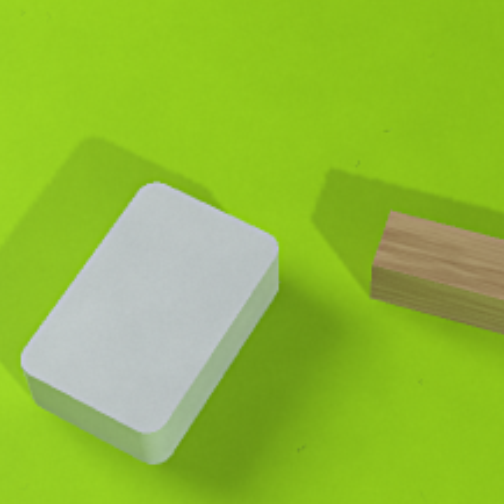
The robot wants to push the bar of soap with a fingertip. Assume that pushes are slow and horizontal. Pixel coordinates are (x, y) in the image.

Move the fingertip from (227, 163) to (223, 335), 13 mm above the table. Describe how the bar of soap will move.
It slides, and turns clockwise by about 20° (seen from above).
